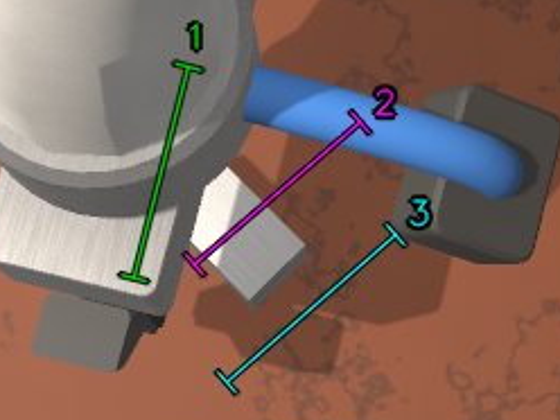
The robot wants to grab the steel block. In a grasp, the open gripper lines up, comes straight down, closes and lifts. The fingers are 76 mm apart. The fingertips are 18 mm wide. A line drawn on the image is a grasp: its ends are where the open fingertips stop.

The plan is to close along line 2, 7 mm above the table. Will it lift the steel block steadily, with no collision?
Yes.
